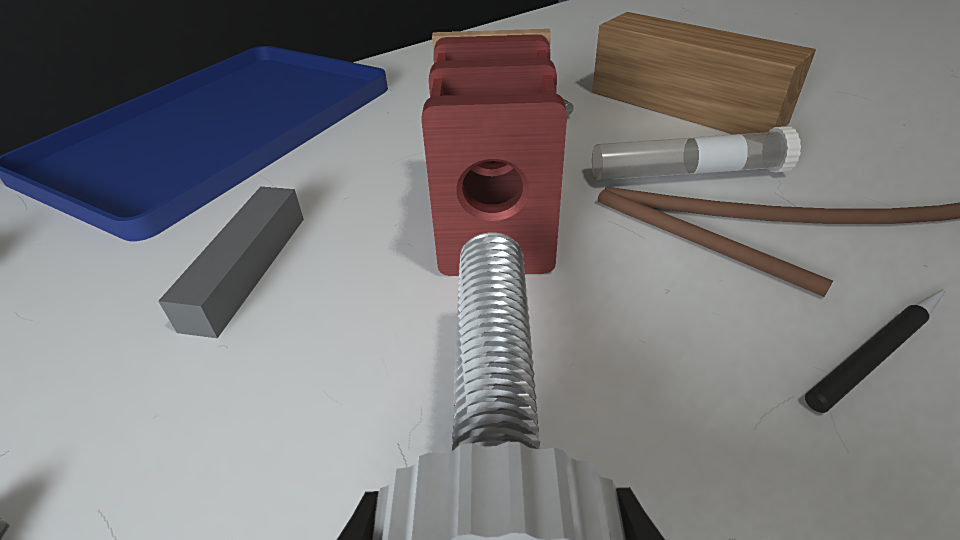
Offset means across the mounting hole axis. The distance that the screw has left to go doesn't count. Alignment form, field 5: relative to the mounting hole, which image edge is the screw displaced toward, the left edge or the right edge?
Left edge
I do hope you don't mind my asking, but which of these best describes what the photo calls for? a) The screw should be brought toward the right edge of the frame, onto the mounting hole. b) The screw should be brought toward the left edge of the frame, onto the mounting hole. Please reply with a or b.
a
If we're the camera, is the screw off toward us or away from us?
away from us
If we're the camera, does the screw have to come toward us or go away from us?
toward us
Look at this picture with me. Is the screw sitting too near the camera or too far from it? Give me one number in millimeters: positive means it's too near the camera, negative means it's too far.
-4.4 mm
